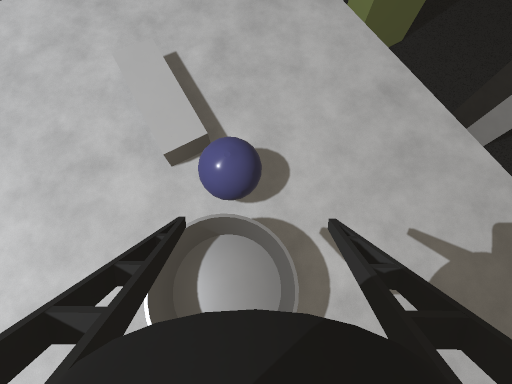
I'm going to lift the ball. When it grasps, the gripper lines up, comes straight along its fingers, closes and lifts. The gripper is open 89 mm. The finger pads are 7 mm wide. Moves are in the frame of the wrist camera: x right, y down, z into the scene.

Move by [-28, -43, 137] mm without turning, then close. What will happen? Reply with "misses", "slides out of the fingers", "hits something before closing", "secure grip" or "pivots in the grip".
secure grip
